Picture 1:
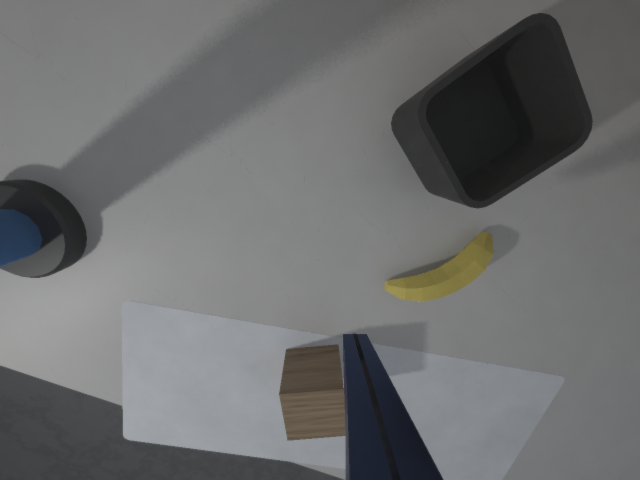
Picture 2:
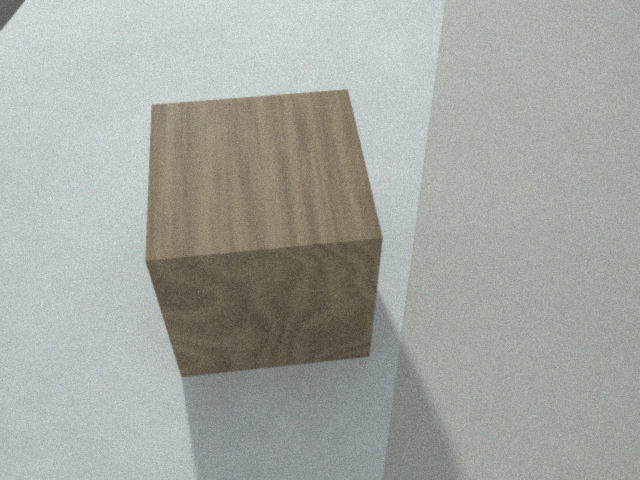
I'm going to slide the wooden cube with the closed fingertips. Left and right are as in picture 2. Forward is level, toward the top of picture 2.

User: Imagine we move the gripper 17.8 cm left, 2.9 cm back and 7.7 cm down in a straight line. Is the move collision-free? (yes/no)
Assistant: yes
